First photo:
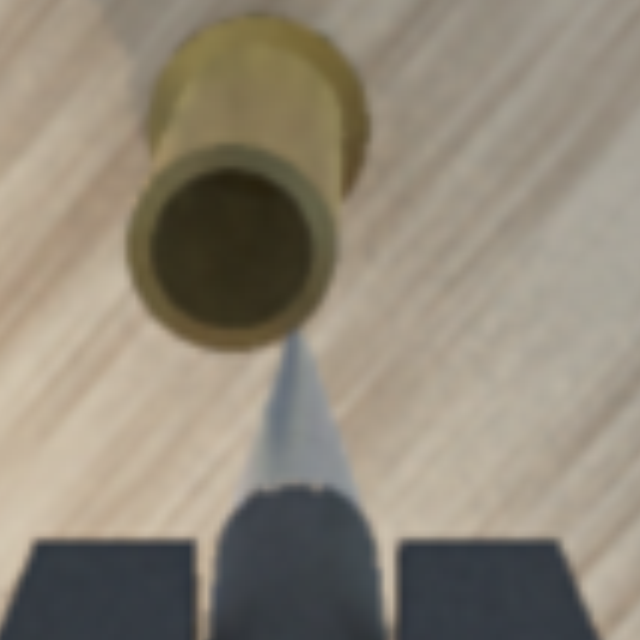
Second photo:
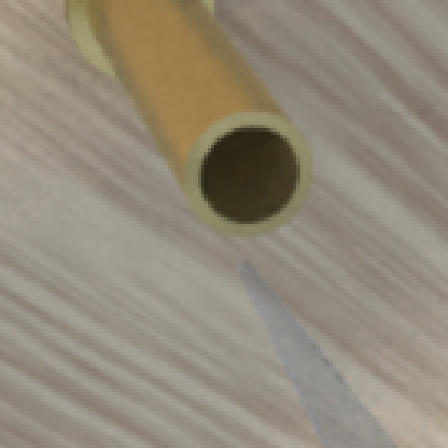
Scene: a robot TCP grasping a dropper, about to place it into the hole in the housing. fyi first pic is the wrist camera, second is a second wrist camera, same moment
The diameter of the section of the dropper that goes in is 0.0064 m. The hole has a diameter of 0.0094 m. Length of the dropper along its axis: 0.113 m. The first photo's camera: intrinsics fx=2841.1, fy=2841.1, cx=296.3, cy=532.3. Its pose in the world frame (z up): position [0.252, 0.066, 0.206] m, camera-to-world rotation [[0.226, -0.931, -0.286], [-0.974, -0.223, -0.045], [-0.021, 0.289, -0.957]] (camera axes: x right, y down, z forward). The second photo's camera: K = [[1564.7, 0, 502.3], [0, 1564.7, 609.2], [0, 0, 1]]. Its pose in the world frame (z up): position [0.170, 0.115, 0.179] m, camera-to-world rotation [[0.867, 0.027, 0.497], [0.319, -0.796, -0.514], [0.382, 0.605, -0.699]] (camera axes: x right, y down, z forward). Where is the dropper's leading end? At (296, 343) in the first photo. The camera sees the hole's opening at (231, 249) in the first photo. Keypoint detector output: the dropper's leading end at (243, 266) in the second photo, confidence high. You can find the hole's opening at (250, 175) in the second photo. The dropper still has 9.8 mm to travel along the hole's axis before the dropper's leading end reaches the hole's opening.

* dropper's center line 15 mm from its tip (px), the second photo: (298, 353)

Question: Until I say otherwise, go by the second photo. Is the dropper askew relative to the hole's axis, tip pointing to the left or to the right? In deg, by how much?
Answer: 2° left

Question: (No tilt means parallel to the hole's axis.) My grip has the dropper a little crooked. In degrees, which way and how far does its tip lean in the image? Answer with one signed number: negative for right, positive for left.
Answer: 2°
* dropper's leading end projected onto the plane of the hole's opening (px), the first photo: (300, 304)
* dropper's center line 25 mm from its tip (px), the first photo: (296, 450)
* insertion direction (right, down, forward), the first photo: [0.02, -0.29, 0.96]
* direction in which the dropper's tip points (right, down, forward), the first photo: [0.00, -0.26, 0.97]
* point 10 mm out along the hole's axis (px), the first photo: (223, 286)

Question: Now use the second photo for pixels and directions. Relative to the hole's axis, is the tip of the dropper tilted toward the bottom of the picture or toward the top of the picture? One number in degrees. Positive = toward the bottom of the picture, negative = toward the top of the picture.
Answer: -1

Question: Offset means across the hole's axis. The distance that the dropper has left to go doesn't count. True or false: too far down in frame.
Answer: True

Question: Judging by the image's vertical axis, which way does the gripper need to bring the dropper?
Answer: Up
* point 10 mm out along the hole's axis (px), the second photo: (281, 223)
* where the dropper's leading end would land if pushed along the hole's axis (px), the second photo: (215, 218)

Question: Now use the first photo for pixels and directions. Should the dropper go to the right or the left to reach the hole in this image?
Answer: The left

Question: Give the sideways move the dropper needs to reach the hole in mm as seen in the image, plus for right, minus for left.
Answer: -3.9 mm
